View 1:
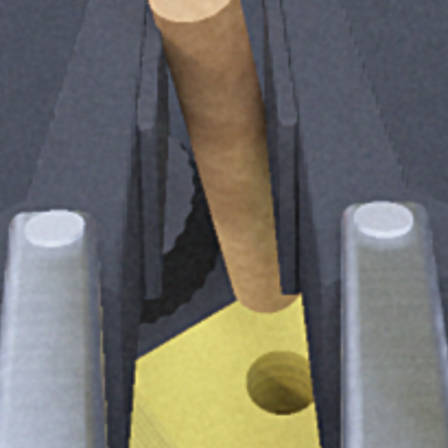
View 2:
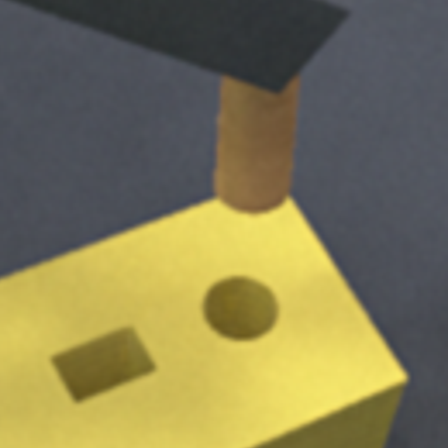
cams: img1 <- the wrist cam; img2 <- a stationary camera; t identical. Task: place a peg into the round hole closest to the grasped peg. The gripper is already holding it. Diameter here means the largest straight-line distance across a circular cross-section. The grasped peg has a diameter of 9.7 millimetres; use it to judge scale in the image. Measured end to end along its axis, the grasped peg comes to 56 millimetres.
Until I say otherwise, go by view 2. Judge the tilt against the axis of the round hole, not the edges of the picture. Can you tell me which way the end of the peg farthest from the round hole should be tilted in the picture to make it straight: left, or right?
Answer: Right

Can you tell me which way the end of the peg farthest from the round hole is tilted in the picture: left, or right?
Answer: Left

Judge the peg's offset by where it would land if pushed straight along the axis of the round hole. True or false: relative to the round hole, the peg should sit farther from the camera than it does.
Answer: False

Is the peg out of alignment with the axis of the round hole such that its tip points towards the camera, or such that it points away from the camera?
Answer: Towards

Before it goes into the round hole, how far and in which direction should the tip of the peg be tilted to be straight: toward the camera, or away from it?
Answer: 8° away from the camera
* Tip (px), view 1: (269, 280)
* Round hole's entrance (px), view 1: (282, 382)
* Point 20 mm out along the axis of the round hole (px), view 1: (283, 289)
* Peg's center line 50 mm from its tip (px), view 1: (201, 26)
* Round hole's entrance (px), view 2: (240, 308)
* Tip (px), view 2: (252, 188)
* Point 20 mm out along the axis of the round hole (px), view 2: (262, 222)
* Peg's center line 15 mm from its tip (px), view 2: (259, 102)
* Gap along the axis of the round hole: 24.3 mm
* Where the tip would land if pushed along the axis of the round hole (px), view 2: (227, 293)
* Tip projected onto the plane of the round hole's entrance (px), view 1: (268, 395)
